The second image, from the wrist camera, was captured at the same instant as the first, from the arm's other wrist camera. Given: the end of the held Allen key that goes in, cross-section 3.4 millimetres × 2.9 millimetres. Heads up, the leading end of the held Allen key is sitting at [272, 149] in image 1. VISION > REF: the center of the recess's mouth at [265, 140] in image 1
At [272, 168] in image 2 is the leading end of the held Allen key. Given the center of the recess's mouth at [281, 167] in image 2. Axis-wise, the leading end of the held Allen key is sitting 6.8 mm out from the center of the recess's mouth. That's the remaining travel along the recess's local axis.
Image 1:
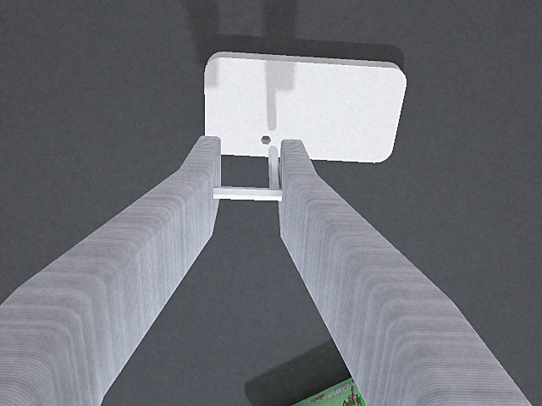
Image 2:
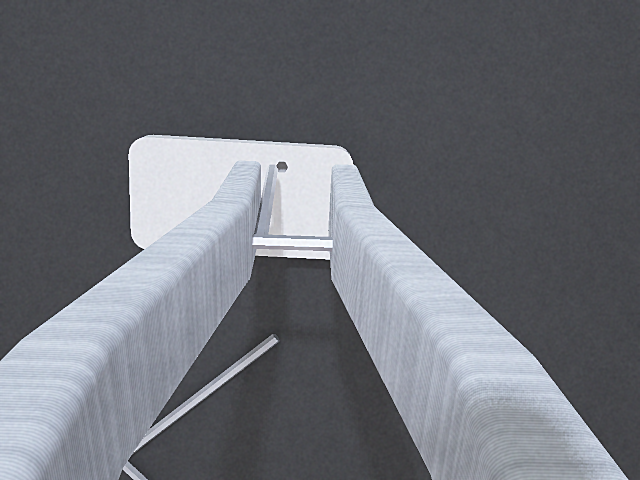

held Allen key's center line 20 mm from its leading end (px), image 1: [273, 165]
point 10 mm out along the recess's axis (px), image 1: [265, 151]
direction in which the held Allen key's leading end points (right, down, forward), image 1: [-0.01, -0.35, 0.93]
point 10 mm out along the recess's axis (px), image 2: [280, 172]
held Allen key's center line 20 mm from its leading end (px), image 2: [268, 194]
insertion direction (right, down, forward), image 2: [-0.02, -0.28, 0.96]
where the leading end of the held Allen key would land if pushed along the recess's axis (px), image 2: [273, 165]
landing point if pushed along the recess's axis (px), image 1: [272, 141]

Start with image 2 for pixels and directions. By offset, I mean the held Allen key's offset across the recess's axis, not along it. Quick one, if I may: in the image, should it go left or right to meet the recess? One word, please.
right

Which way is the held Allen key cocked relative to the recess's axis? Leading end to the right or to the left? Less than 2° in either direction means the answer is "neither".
neither

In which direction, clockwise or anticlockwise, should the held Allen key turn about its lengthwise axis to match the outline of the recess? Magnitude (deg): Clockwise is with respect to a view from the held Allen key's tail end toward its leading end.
1° clockwise

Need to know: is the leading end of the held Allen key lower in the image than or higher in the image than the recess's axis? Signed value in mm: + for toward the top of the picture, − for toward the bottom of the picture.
1

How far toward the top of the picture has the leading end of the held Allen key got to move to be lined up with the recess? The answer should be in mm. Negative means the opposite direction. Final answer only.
-1

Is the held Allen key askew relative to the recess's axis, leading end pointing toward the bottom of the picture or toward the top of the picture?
up
